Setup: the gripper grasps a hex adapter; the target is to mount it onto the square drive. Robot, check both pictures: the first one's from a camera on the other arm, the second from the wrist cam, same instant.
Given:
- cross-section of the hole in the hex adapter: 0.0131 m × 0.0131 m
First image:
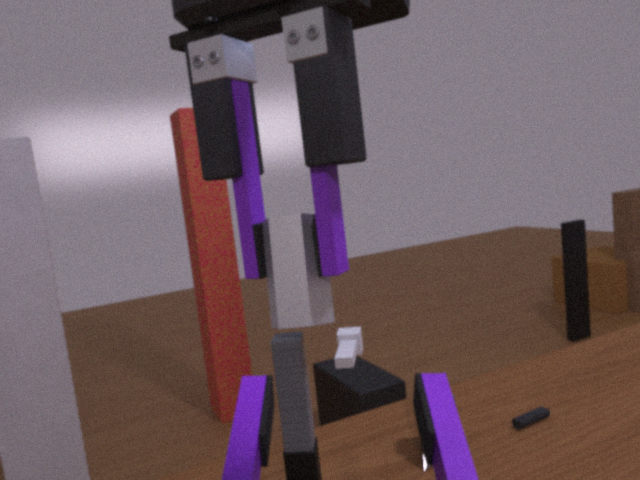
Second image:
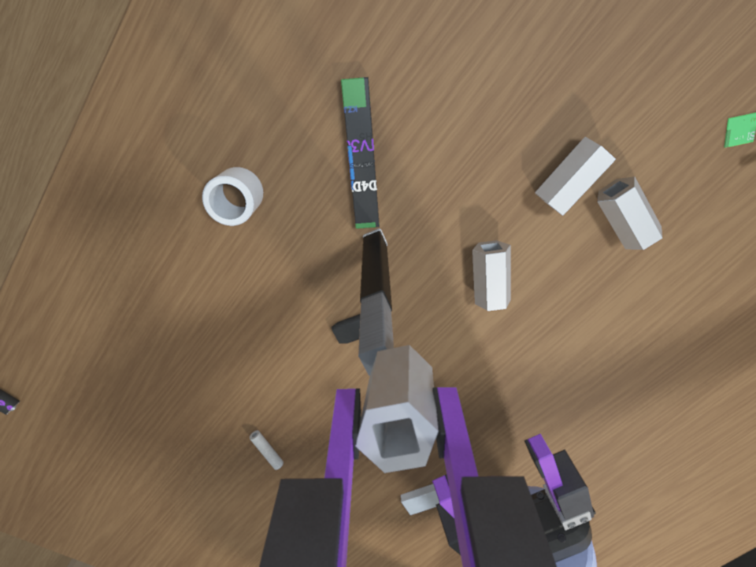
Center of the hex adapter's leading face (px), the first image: (302, 325)
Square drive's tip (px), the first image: (286, 336)
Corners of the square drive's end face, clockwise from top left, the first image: (274, 333), (302, 331), (299, 340), (270, 342)
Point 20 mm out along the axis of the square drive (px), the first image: (281, 291)
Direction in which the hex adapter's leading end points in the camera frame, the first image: [0.10, 0.99, -0.09]
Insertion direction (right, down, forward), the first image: [0.11, 0.99, 0.13]
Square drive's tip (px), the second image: (376, 361)
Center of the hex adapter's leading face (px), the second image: (400, 373)
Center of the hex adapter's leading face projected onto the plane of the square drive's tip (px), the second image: (399, 364)
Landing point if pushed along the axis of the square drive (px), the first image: (304, 339)
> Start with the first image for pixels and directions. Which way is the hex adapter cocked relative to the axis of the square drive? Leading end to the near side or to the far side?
Near side
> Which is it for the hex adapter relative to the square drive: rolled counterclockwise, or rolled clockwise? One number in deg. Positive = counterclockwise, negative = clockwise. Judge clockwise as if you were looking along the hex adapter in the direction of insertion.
-8
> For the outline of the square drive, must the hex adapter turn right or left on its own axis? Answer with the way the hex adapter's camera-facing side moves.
Right
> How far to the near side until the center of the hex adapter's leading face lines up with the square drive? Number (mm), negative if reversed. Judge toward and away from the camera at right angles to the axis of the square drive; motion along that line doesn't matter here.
-7
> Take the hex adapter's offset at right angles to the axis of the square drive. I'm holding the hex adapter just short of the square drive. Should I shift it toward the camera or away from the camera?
I should shift it away from the camera.
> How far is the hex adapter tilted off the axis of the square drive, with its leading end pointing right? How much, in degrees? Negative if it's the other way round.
-1
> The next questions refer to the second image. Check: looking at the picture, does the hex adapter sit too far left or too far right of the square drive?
Too far right
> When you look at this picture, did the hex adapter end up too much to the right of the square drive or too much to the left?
right
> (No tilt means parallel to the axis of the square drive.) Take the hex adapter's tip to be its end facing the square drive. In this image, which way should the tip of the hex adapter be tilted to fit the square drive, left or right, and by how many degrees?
Left, 4 degrees
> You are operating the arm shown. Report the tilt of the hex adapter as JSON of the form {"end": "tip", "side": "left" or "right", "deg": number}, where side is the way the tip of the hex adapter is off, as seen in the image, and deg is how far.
{"end": "tip", "side": "right", "deg": 4}
